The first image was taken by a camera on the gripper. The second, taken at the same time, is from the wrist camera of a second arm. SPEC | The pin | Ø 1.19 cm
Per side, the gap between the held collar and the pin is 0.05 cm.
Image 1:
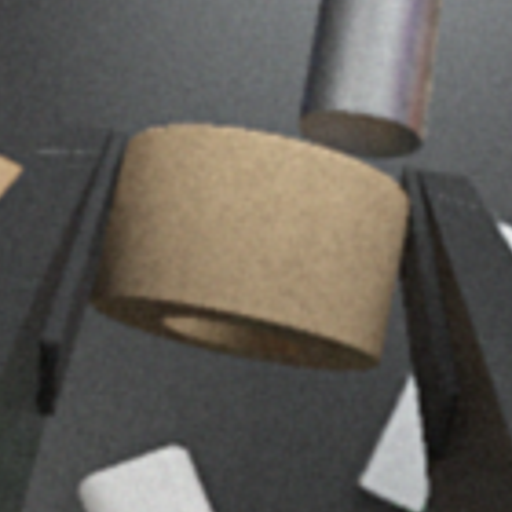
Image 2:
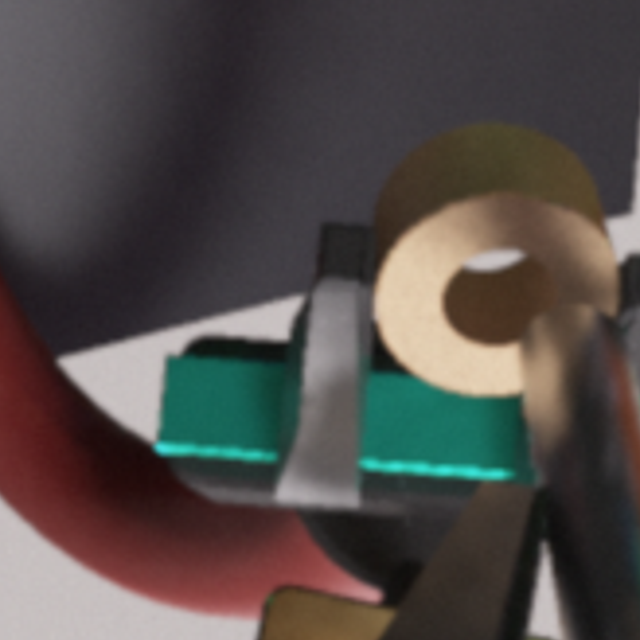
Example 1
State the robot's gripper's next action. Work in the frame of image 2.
Tilt the held collar's tail end 2 deg away from the viewer, pivoting on its leading end. Shift the held collar 7 mm to the right and 5 mm away from the viewer. Then slide it straight on.
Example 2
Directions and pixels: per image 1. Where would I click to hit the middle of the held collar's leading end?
(267, 178)
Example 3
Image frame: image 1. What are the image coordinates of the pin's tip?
(360, 135)
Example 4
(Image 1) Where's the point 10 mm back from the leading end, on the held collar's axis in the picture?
(245, 280)
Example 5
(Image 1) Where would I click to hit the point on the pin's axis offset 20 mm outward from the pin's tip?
(326, 344)
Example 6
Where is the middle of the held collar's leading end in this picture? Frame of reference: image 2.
(499, 300)
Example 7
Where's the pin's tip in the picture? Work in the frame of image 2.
(571, 350)
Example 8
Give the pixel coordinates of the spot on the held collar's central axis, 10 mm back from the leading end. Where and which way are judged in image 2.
(491, 249)
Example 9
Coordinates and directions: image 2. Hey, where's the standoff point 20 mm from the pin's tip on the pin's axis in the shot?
(551, 252)
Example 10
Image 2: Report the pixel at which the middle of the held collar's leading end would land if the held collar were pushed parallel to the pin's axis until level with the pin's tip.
(503, 326)
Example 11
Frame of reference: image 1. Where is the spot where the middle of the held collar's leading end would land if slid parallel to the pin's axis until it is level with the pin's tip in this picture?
(276, 129)
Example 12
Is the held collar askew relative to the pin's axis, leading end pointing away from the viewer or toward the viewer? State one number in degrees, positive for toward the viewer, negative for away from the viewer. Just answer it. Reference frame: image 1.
2
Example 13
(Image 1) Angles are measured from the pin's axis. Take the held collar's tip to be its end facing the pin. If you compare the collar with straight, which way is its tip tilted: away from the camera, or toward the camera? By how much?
Toward the camera, 2 degrees
